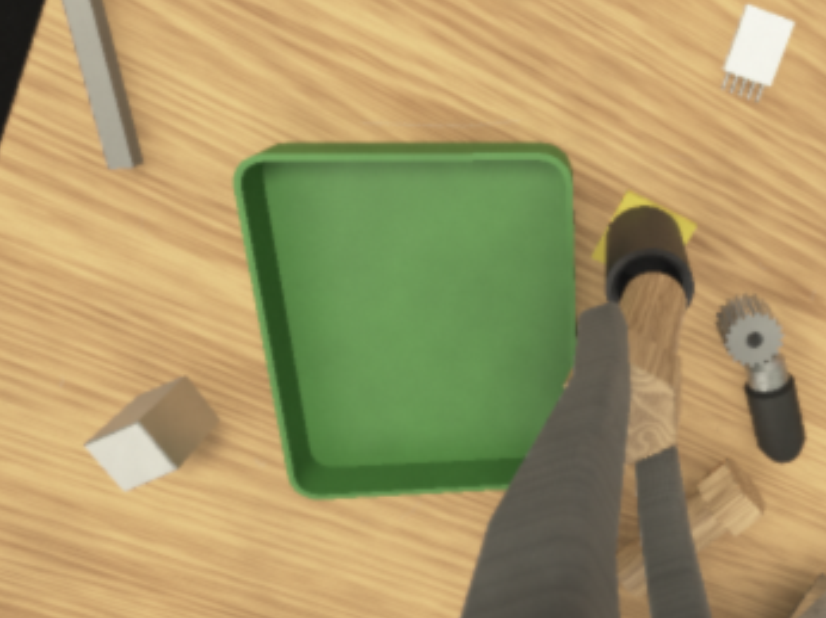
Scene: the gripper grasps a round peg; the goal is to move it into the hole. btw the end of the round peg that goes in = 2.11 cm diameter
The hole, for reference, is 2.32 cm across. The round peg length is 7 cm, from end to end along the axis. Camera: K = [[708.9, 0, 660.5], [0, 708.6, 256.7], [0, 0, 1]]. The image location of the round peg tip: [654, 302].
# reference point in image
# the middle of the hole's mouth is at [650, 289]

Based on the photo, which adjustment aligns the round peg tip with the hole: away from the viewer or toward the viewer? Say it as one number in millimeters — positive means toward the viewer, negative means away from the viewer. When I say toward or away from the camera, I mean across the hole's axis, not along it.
-0.2

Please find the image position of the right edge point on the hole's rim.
[683, 284]

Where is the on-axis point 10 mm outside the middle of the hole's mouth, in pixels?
[651, 302]

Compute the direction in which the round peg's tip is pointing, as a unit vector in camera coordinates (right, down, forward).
[0.11, -0.33, 0.94]

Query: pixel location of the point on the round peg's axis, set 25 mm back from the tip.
[644, 335]

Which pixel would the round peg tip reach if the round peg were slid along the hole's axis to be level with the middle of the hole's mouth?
[652, 288]

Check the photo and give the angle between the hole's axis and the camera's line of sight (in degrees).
27°

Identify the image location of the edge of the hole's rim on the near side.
[645, 259]

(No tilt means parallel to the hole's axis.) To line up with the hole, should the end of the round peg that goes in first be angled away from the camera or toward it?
toward

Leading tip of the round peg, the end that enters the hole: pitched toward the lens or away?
Away

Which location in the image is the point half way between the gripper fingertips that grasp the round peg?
[630, 383]

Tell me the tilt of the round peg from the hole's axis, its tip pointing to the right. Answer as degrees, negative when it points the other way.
10

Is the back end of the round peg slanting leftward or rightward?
It slants leftward.

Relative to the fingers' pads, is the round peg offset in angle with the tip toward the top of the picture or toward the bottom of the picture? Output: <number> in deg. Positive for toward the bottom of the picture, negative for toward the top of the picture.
8
